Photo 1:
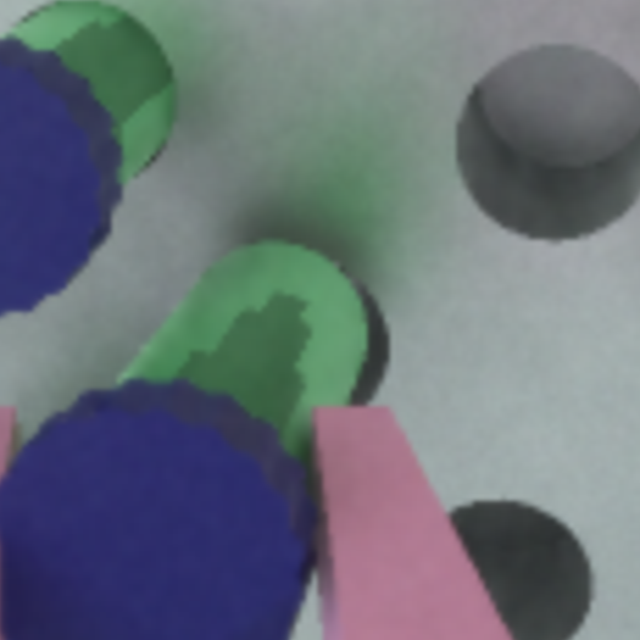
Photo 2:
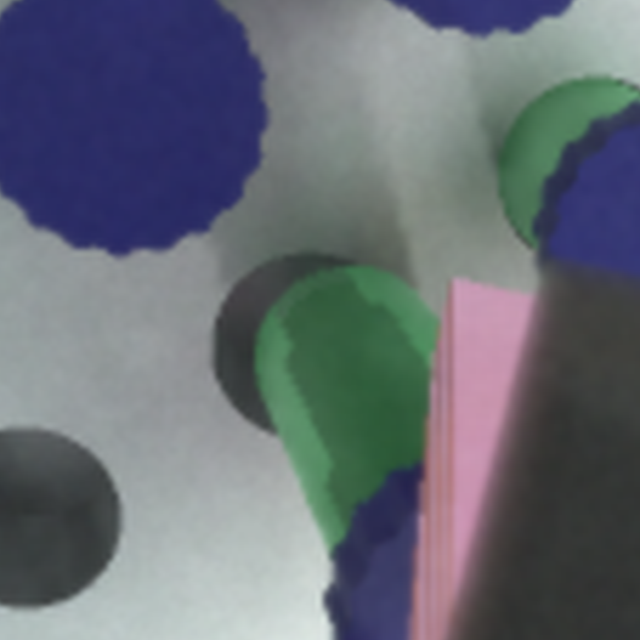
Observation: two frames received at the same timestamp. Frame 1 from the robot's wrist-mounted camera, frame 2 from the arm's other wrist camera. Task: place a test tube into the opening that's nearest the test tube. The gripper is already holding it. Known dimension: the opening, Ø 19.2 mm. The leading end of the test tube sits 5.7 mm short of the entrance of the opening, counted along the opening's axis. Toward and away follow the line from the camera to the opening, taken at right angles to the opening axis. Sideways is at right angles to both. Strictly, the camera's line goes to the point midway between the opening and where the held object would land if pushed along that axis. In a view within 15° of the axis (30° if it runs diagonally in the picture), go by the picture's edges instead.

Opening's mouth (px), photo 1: (296, 345)
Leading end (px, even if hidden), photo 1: (275, 331)
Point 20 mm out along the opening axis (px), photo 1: (263, 411)
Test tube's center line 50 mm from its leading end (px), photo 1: (188, 483)
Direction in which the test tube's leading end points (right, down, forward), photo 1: [0.18, -0.30, 0.94]
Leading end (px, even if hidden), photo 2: (347, 354)
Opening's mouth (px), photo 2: (307, 347)
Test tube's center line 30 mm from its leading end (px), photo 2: (403, 452)
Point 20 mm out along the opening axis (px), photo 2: (324, 399)
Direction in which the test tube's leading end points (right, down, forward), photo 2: [-0.21, -0.34, 0.92]
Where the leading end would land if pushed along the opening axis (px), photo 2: (342, 341)
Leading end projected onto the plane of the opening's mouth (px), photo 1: (285, 314)

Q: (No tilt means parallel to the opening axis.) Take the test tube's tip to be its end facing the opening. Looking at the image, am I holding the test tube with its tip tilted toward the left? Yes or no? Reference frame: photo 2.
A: Yes

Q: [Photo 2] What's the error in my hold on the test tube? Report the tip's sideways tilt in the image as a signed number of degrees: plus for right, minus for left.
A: -4°

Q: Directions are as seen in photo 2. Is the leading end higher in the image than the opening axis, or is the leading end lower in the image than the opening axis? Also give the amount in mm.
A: Higher, 1 mm

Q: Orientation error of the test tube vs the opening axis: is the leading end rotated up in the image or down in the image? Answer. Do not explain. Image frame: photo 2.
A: Up

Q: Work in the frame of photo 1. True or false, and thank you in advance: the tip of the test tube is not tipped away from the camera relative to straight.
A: False

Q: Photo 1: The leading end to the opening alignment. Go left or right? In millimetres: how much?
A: Right, 2 mm

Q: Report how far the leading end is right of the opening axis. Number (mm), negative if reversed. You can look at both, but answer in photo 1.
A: -2
